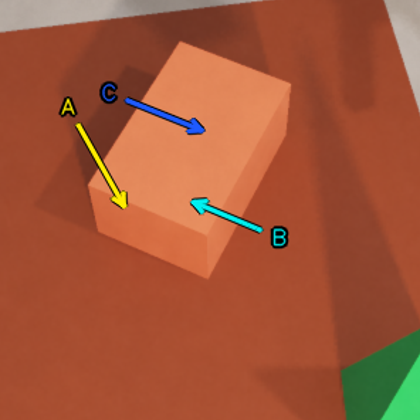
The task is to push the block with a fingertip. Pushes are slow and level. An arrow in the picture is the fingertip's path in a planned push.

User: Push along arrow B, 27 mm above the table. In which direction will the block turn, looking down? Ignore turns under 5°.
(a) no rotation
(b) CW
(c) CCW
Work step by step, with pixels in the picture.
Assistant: The push goes from [260, 229] to [193, 202].
In the picture, it goes mostly left.
The center of mass is at [193, 158].
The push's line passes below the center of mass.
Pushing left, below the center of mass, turns it clockwise.
Answer: b
